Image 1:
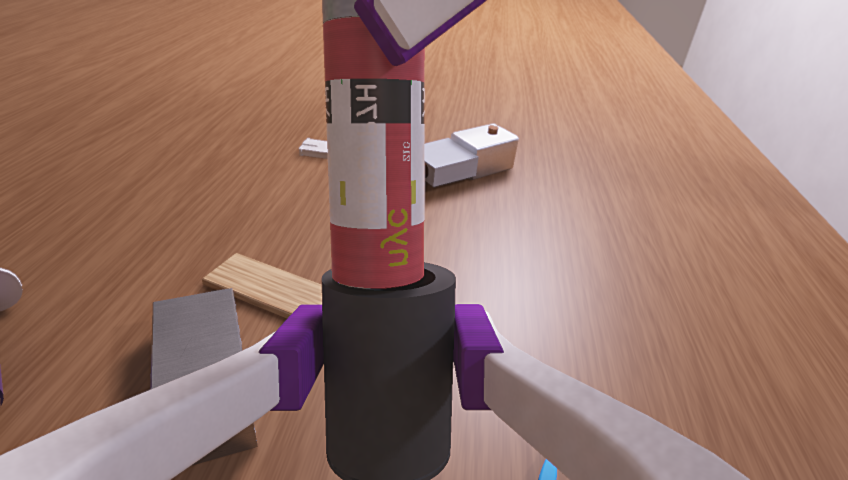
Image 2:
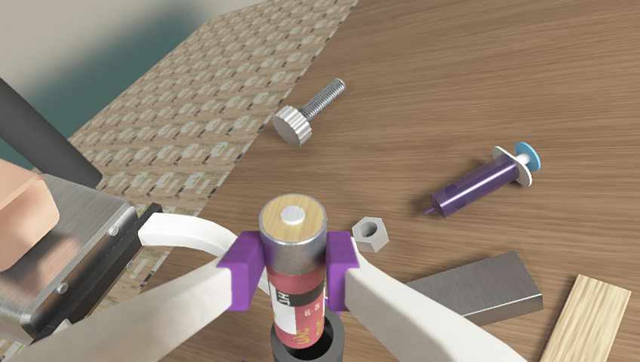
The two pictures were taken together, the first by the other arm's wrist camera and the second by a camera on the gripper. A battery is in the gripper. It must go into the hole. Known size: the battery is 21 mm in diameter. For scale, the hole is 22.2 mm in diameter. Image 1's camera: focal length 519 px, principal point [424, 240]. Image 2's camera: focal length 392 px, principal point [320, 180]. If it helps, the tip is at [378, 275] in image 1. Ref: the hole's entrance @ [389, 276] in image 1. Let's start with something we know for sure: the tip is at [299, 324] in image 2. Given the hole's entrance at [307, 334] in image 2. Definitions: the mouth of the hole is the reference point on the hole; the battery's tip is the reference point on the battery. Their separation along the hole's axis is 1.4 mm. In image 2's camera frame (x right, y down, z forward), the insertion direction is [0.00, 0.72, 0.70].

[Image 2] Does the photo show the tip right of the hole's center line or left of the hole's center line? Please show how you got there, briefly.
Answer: Tip at [299, 324], hole at [307, 334]
Gap along the axis ≈ 1.4 mm
Pushed straight in, it lands at [299, 326]
Its miss has a component of 7.5 px left
Scale that way ≈ 2.33 px/mm
Offset = 7.5 / 2.33 = 3.2 mm
Answer: Left
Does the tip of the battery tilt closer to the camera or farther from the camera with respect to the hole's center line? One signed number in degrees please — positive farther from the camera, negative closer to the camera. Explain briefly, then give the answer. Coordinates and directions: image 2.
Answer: Tip at [299, 324]
50 mm back along its center line: [295, 255]
If it were straight, that would be at [294, 256]
The difference has a component of 1.4 px farther from the camera
At about 2.43 px/mm, that's 1.4 / 2.43 = 0.6 mm
Its rear end leans asin(0.6 / 50) = 1° that way, so its tip points closer to the camera
Answer: -1
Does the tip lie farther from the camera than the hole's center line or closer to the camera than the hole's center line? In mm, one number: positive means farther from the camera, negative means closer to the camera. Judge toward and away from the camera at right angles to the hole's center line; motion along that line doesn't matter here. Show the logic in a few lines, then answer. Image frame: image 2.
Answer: Image 2: tip at [299, 324], hole at [307, 334]
Image 1: tip at [378, 275], hole at [389, 276]
Let g be the gap along the axis, d the offset away from image 2's camera, and s the offset to the right in image 2
s ≈ -3.2 mm
In image 2 it looks 4.0 mm out along the axis: 0.42 g + 0.91 d + 0.02 s = 4.0
In image 1 it looks 0.1 mm out along the axis: 0.96 g - 0.09 d + 0.27 s = 0.1
Solving: g = 1.4 mm, d = 3.8 mm
Answer: +3.8
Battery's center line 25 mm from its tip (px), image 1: [376, 166]
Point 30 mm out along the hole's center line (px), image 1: [389, 148]
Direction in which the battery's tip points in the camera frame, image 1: [0.00, 0.98, 0.22]
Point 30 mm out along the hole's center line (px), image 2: [305, 298]
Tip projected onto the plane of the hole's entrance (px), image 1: [378, 281]
